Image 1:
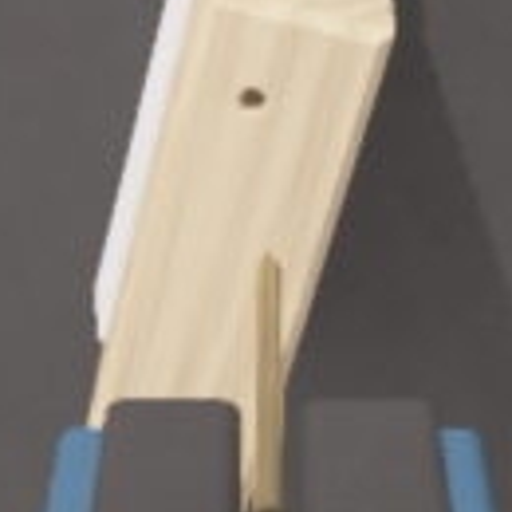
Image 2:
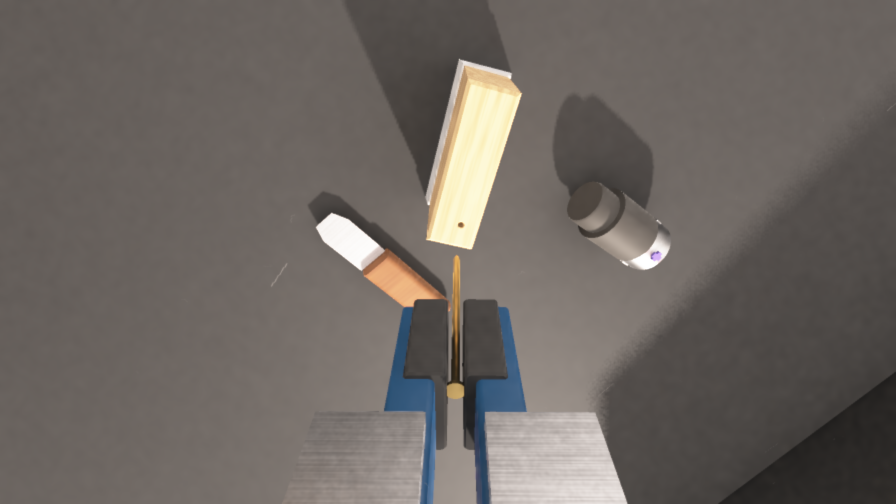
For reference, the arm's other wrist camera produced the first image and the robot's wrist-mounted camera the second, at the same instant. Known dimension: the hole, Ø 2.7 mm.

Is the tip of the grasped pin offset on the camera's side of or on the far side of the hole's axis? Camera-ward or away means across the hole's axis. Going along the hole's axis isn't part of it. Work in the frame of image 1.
far side
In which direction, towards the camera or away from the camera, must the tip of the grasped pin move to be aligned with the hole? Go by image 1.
towards
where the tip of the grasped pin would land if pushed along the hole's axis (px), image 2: [455, 220]
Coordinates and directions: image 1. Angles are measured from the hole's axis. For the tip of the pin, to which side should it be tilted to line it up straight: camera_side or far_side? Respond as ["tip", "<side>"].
["tip", "far_side"]
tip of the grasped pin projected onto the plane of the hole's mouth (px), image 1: [273, 122]
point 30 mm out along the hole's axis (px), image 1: [243, 233]
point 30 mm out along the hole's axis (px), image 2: [462, 262]
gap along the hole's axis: 29 mm
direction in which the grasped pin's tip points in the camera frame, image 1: [0.00, -0.47, 0.88]
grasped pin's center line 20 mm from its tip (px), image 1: [268, 374]
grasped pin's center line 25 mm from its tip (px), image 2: [456, 294]
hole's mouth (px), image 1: [252, 101]
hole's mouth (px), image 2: [460, 225]
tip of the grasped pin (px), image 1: [268, 250]
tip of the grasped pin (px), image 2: [456, 255]
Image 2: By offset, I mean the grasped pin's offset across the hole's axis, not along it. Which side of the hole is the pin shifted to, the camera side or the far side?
The camera side, 2 mm.
